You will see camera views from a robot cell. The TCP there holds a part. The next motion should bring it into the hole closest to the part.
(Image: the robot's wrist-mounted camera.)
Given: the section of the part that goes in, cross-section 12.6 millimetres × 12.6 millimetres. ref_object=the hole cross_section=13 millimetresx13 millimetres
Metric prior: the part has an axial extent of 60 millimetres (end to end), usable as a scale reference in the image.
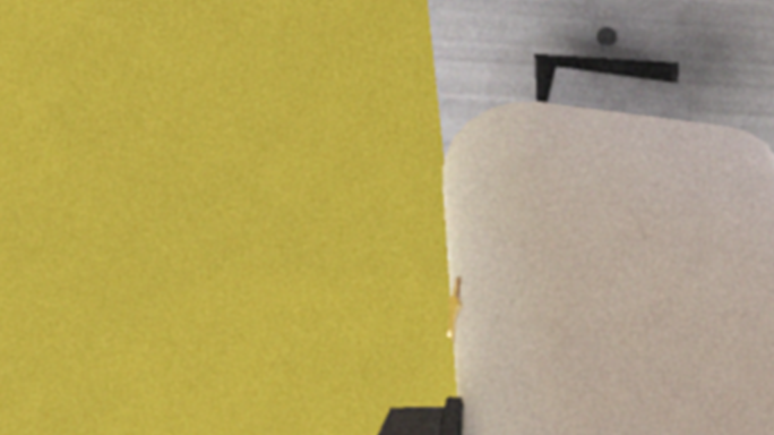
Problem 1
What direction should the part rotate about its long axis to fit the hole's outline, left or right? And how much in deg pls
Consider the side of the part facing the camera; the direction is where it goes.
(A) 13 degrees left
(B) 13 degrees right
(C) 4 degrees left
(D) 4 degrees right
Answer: A

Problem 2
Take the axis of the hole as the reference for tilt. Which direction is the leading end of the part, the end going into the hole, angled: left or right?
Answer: left

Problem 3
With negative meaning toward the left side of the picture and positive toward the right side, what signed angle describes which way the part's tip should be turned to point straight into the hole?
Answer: +10°

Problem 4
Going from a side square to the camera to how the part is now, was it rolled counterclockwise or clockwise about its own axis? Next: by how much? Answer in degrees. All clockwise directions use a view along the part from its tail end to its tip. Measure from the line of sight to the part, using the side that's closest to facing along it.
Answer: clockwise, 22 degrees

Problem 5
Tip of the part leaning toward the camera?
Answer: No

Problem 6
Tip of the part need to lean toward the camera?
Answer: Yes

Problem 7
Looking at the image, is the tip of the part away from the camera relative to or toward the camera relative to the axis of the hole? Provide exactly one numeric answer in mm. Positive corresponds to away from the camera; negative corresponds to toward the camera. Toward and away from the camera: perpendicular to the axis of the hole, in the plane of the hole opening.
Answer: -1.5
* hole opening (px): x=606, y=112
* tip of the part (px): x=605, y=124
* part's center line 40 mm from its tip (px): x=662, y=417
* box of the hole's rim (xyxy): [541, 58, 672, 162]
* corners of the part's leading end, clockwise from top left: x=558, y=67, x=677, y=83, x=648, y=177, x=534, y=164
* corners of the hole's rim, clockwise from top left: x=541, y=58, x=672, y=66, x=668, y=162, x=544, y=155
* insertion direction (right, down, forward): [0.00, -0.75, 0.67]
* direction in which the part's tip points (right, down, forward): [-0.19, -0.68, 0.70]
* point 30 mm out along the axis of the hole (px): x=584, y=334
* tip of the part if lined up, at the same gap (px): x=604, y=135
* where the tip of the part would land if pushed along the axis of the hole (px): x=607, y=101
